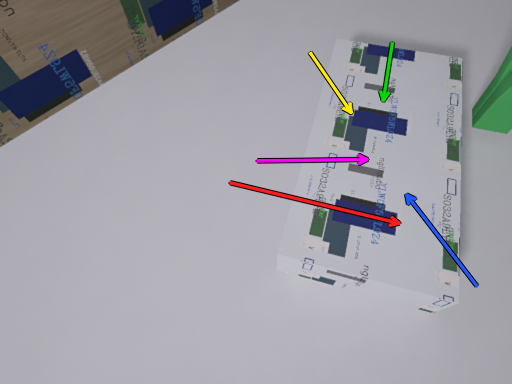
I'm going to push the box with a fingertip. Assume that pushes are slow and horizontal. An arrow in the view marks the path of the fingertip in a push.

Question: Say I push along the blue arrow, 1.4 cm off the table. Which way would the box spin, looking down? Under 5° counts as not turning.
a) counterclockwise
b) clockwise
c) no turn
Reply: b
